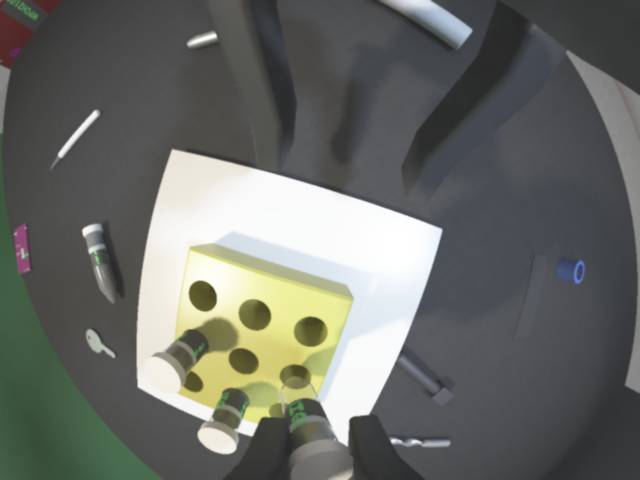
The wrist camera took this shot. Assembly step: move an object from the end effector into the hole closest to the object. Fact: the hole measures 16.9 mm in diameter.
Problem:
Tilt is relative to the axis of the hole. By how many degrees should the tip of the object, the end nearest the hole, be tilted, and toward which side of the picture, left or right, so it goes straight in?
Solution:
10.6° to the right
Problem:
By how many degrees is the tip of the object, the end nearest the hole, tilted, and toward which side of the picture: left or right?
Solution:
10.6° to the left
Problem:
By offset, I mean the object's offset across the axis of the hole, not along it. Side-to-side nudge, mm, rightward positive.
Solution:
1.0 mm
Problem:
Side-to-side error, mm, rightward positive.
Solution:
-1.0 mm
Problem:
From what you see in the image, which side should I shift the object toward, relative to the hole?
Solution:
The right
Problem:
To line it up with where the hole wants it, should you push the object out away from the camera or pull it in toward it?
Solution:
Push out
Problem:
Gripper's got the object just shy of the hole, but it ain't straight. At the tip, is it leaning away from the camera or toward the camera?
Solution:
Away
